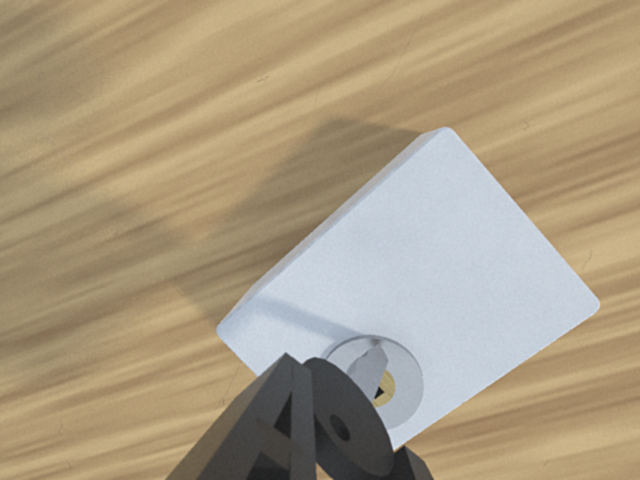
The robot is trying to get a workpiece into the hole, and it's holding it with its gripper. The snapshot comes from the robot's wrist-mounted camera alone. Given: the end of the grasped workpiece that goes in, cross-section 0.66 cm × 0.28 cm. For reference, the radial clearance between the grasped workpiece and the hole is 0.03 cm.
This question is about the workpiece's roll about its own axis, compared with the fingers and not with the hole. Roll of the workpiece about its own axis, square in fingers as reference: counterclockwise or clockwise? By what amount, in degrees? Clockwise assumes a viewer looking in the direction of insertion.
Clockwise, 1°
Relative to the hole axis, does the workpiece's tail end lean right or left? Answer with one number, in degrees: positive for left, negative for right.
9
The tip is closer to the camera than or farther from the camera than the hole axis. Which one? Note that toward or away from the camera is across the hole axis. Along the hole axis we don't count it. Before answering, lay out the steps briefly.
Tip at (376, 350), hole at (371, 386)
Gap along the axis ≈ 2.2 mm
Pushed straight in, it lands at (376, 346)
Its miss has a component of 40.0 px closer to the camera
Scale that way ≈ 3.55 px/mm
Offset = 40.0 / 3.55 = 11.3 mm
=> Closer
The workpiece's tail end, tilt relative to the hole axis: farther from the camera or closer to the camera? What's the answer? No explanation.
Closer
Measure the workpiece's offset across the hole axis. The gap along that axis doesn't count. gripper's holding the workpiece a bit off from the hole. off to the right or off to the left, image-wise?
to the right
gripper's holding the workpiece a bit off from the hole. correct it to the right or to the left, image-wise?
to the left
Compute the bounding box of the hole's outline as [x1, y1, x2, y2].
[357, 372, 384, 399]
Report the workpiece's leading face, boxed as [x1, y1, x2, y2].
[370, 343, 383, 357]
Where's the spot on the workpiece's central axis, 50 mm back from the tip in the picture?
(323, 449)
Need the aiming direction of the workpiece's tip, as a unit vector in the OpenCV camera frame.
[0.27, 0.01, 0.96]
